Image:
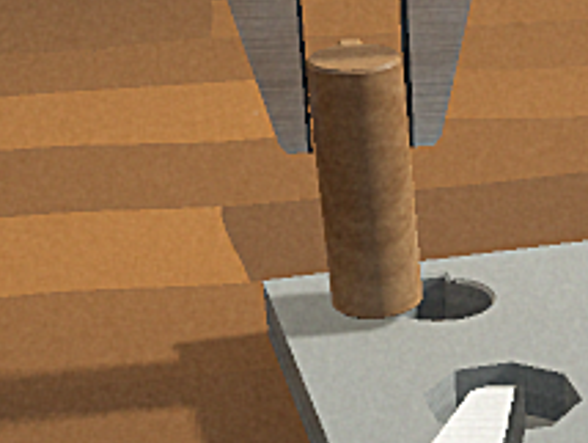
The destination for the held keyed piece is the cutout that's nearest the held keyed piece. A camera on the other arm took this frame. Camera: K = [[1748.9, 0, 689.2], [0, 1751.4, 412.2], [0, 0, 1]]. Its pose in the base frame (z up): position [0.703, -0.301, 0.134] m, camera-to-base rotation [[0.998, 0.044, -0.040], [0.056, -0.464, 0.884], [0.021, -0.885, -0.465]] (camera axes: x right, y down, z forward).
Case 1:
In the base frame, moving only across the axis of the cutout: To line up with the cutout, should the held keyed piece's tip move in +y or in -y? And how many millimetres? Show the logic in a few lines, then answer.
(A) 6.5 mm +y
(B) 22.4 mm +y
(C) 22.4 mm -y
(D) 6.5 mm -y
Move right ≈ 10.8 mm, along [0.98, 0.22, 0.00]
Move away from the camera ≈ 4.2 mm, along [-0.22, 0.98, 0.00]
y: 10.8 × 0.22 + 4.2 × 0.98 = 6.5 mm
Answer: A

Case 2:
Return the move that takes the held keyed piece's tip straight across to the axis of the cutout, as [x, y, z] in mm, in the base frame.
[9.7, 6.4, 0.0]

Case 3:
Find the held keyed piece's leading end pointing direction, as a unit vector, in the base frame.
[0.02, 0.01, -1.00]

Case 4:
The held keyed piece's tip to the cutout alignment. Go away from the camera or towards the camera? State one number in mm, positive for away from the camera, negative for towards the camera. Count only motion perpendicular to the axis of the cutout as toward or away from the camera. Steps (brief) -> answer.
Leading end at (377, 301), cutout at (441, 298)
Gap along the axis ≈ 1.8 mm
Pushed straight in, it lands at (378, 311)
Its miss has a component of 10.0 px towards the camera
Scale that way ≈ 2.4 px/mm
Offset = 10.0 / 2.4 = 4.2 mm
Answer: 4.2

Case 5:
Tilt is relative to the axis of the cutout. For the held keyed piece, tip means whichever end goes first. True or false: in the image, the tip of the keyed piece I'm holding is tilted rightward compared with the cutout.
True

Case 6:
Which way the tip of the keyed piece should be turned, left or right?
It should be turned to the left.

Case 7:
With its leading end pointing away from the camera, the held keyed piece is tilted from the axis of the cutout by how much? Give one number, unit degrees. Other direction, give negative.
0

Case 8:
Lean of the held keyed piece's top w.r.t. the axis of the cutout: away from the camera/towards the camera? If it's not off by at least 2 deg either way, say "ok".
ok

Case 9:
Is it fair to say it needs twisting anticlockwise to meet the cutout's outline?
Yes

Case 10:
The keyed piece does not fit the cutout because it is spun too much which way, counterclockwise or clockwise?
clockwise

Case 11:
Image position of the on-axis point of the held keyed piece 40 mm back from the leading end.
(355, 70)

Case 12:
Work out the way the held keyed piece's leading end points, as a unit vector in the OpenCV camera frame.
[0.00, 0.88, 0.47]

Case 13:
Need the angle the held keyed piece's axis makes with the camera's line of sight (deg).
66 deg

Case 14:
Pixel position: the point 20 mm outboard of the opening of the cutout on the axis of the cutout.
(436, 188)

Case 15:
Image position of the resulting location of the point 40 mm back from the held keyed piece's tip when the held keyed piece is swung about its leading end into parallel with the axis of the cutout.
(361, 70)

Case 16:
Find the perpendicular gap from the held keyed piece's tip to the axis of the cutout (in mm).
11.6 mm
